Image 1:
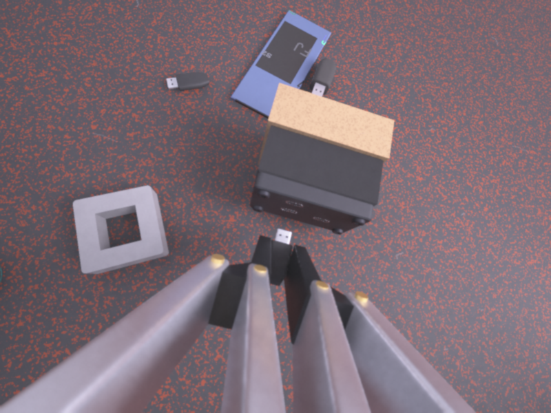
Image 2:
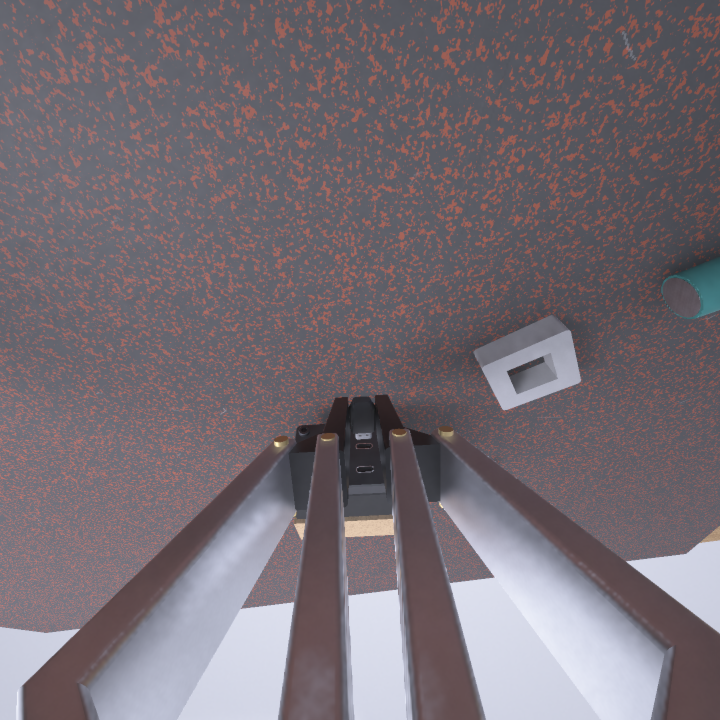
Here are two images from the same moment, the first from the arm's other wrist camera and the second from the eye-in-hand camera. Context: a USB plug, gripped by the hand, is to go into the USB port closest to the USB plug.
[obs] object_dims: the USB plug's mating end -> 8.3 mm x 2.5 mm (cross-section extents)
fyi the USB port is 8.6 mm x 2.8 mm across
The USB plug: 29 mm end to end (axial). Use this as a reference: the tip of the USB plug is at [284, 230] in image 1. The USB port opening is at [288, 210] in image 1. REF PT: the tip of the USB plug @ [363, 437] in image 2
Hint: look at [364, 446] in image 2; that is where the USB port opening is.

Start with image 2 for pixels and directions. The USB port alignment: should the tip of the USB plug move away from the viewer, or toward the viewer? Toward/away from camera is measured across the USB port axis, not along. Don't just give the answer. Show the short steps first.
Image 2: leading end at [363, 437], USB port at [364, 446]
Image 1: leading end at [284, 230], USB port at [288, 210]
Let g be the gap along the axis, d the offset away from image 2's camera, and s the offset to the right in image 2
s ≈ 0.2 mm
In image 2 it looks 4.4 mm out along the axis: 0.55 g + 0.84 d = 4.4
In image 1 it looks 11.2 mm out along the axis: 0.96 g + 0.29 d - 0.04 s = 11.2
Solving: g = 12.6 mm, d = -3.0 mm
=> away
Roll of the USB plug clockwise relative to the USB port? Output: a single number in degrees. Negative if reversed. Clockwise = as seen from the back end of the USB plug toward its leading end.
-1
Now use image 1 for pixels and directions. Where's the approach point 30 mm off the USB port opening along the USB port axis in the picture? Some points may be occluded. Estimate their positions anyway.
[276, 262]
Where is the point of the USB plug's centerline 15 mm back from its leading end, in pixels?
[278, 257]
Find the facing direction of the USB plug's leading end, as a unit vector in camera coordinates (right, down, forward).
[0.24, -0.93, 0.29]
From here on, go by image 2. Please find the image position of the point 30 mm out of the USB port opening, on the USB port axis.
[361, 411]
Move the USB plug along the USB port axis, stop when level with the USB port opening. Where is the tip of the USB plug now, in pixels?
[364, 450]
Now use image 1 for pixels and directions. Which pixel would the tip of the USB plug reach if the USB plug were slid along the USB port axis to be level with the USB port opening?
[289, 209]
